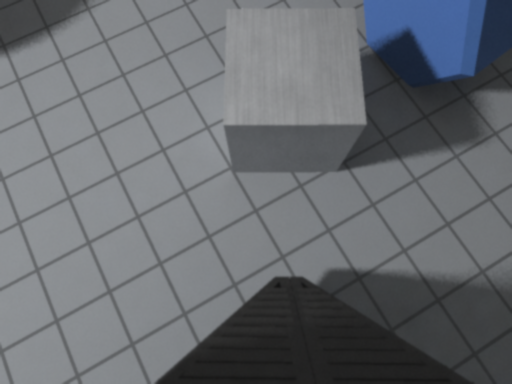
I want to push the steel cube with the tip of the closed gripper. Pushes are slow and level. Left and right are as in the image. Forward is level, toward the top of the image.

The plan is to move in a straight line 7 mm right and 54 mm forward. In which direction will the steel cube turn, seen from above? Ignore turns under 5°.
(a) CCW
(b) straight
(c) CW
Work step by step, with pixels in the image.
The push goes from [288, 295] to [304, 144].
In the image, it goes mostly up.
The center of mass is at [287, 99]. Projected to the push's height, it's at [285, 113].
The push's line passes right of the center of mass.
Pushing up, right of the center of mass, turns it counterclockwise.
Answer: a
